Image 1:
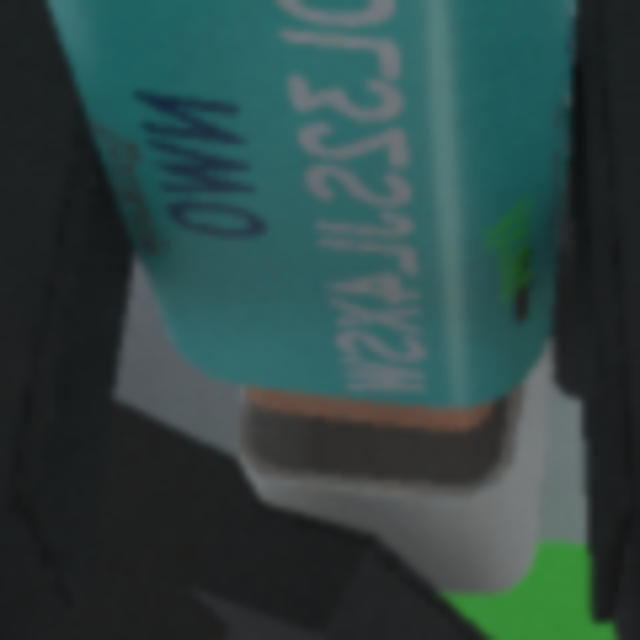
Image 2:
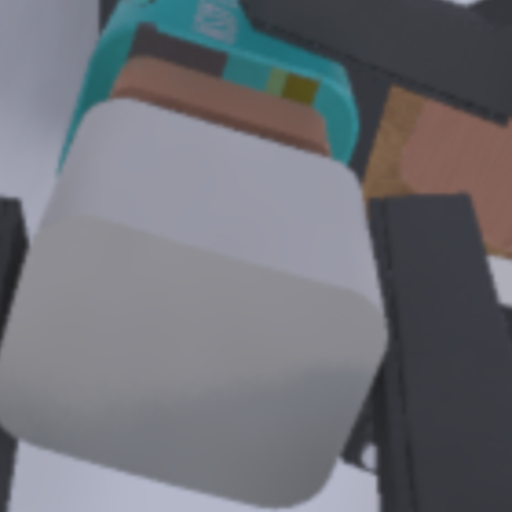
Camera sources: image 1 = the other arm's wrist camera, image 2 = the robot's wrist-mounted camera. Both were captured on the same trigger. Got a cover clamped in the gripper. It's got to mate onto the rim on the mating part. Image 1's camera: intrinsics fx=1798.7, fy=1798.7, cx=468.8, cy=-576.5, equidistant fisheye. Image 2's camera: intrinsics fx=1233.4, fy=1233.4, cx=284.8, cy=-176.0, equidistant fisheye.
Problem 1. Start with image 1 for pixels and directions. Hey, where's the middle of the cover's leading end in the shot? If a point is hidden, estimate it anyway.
[390, 332]
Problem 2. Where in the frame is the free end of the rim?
[384, 276]
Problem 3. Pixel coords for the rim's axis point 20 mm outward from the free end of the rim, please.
[397, 375]
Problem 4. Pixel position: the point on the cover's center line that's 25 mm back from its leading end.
[421, 443]
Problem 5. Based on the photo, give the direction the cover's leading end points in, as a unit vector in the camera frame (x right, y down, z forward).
[-0.08, -0.81, -0.58]
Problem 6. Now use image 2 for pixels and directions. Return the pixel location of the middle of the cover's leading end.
[200, 229]
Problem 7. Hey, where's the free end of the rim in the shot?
[200, 194]
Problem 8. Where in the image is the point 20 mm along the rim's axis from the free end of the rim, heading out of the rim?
[191, 269]
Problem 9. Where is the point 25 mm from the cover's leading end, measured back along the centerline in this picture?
[185, 361]
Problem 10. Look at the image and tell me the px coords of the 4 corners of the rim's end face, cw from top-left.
[113, 79], [339, 148], [284, 301], [66, 235]
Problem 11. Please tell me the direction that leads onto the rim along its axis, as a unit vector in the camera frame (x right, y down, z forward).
[-0.02, -0.05, 1.00]
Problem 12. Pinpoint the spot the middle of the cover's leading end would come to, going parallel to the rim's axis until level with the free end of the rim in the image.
[204, 195]
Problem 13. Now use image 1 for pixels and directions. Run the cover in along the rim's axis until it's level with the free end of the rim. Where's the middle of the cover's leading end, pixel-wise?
[383, 280]
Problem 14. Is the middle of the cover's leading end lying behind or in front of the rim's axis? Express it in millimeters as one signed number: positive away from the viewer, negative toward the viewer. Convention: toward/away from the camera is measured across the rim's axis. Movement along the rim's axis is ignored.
-0.3
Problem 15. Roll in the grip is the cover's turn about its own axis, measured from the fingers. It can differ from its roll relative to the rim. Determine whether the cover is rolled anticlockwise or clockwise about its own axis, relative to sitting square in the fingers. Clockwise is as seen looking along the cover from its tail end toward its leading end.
Clockwise
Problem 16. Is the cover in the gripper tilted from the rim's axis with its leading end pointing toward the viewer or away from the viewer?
Away
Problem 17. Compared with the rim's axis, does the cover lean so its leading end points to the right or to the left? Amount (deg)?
Left, 3 degrees
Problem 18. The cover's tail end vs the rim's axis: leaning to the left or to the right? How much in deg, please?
Right, 3 degrees
